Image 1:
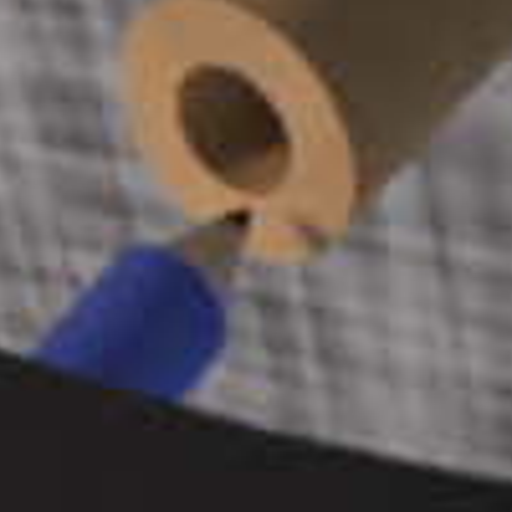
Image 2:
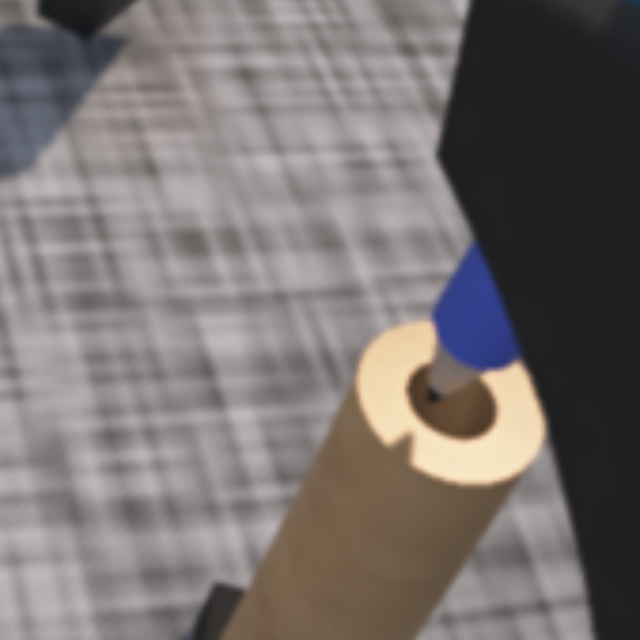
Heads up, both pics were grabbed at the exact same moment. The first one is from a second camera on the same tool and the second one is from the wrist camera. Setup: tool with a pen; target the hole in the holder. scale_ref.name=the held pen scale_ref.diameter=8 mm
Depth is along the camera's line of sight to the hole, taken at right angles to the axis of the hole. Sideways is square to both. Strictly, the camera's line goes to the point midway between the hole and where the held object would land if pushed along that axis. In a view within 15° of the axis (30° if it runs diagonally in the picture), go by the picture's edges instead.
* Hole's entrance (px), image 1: [233, 130]
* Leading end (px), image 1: [246, 212]
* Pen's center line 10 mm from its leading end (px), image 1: [167, 306]
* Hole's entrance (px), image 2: [452, 400]
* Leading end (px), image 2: [431, 399]
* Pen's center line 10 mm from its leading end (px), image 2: [477, 329]
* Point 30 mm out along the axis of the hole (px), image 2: [586, 136]
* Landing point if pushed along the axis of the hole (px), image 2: [420, 418]
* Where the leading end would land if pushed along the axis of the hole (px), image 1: [268, 190]
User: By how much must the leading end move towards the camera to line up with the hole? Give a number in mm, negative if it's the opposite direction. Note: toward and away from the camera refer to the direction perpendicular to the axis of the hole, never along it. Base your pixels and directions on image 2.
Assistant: -3.6
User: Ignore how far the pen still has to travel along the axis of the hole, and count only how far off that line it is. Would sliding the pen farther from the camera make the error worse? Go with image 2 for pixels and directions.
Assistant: No
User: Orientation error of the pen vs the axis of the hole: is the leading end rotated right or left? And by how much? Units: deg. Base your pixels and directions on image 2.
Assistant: 4.0 degrees left
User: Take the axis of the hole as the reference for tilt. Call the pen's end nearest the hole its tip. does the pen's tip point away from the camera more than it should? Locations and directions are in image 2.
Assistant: yes
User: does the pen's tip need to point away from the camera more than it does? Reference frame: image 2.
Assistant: no
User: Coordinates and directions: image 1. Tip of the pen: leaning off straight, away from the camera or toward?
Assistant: Away
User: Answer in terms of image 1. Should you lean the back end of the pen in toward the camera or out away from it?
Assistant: away
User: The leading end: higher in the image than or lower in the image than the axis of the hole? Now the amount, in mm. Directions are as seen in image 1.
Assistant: 3.8 mm lower
